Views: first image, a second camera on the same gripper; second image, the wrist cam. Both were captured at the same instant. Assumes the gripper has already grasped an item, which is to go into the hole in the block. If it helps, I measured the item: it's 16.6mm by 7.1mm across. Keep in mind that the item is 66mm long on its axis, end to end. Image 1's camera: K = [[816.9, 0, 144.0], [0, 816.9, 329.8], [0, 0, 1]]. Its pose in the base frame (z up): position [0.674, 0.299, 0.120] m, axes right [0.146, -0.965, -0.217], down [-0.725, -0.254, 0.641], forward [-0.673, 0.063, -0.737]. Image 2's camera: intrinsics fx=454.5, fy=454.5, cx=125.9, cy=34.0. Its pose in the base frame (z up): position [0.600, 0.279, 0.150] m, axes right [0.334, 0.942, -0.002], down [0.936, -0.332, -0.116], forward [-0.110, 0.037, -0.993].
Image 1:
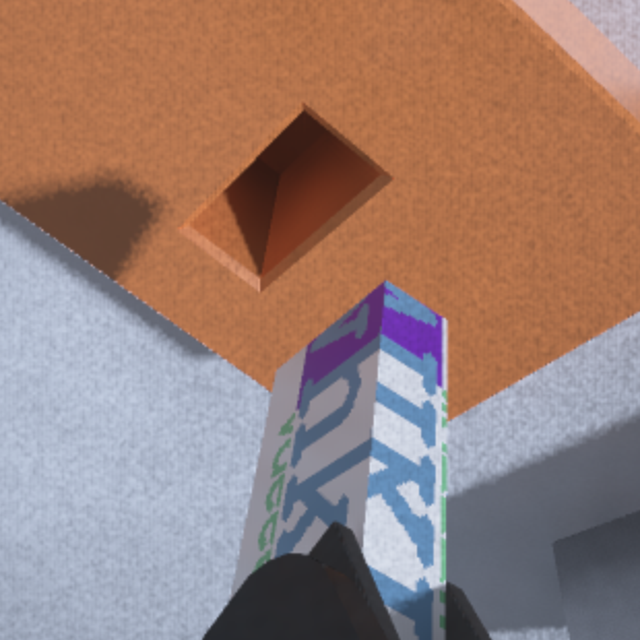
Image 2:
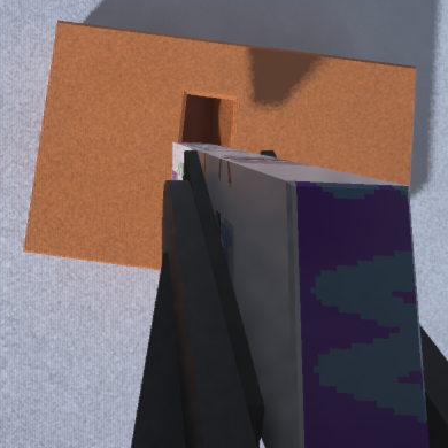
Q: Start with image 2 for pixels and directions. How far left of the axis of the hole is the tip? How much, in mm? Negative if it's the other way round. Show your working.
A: Tip at (190, 186), hole at (206, 139)
Gap along the axis ≈ 26.0 mm
Pushed straight in, it lands at (176, 163)
Its miss has a component of 31.1 px left
Scale that way ≈ 3.94 px/mm
Offset = 31.1 / 3.94 = 7.9 mm
Answer: 7.9
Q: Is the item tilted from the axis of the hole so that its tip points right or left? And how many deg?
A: 0 degrees
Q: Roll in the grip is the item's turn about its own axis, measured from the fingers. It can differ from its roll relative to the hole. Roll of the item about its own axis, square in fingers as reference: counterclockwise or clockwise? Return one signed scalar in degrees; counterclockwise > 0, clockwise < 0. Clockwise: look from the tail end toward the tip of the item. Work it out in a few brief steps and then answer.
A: Across its tip, its midline runs from (189, 231) to (190, 142)
Square in the fingers, that would run from (191, 231) to (189, 142)
So it's rolled about 2° clockwise
Answer: -2
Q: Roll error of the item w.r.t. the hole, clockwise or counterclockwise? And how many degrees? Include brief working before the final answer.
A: Across its tip, its midline runs from (189, 231) to (190, 142)
Matched to the hole, that would run from (185, 230) to (194, 143)
So it's rolled about 5° counterclockwise
Answer: counterclockwise, 5 degrees
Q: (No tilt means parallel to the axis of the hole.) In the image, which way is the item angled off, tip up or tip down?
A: Tip down
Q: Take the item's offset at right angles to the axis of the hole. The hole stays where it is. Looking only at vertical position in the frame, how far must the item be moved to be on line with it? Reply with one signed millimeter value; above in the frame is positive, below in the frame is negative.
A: +5.9 mm
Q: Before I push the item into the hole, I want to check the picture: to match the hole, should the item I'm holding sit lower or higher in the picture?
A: higher
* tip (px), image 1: (356, 345)
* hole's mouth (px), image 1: (279, 205)
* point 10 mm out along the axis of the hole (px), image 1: (271, 251)
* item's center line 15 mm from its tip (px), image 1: (342, 468)
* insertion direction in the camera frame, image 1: [0.22, -0.64, 0.74]
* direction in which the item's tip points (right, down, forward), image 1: [0.26, -0.69, 0.68]
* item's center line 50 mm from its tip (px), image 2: (268, 259)
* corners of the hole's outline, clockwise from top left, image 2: (187, 94), (235, 100), (226, 186), (177, 180)
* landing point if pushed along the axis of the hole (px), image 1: (361, 204)
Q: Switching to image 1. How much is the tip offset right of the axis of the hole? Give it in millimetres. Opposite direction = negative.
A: 9.8
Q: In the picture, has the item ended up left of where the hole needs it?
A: No
